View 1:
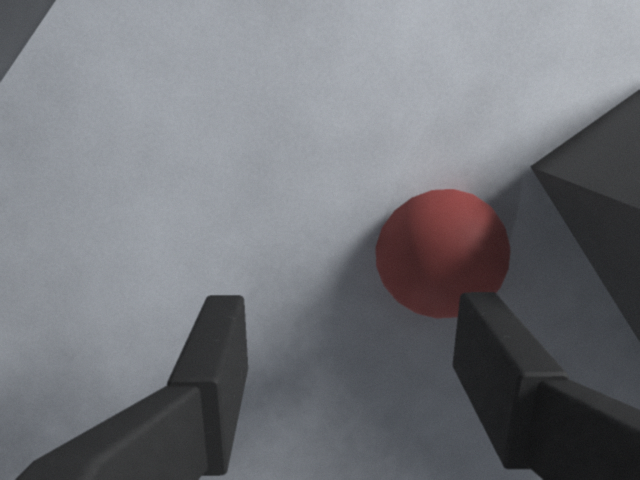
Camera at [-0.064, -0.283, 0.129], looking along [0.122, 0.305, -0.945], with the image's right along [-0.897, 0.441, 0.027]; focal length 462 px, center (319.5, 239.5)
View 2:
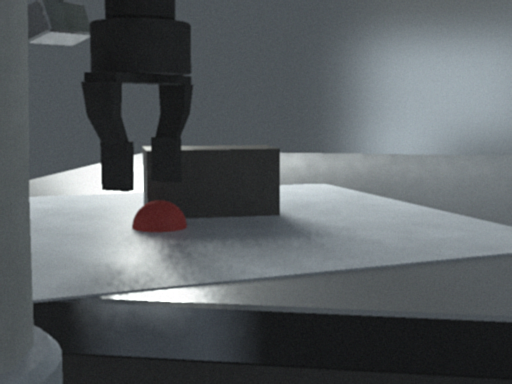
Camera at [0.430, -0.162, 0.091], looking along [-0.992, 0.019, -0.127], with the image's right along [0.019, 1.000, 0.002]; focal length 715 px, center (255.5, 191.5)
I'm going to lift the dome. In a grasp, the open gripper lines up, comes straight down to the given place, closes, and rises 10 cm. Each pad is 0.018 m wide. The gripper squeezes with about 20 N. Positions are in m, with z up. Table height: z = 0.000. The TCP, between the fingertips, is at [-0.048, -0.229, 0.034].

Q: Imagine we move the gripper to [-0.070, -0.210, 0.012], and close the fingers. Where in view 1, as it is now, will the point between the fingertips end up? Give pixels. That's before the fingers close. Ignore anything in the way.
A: [440, 313]

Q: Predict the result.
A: It slips out of the fingers as they lift.
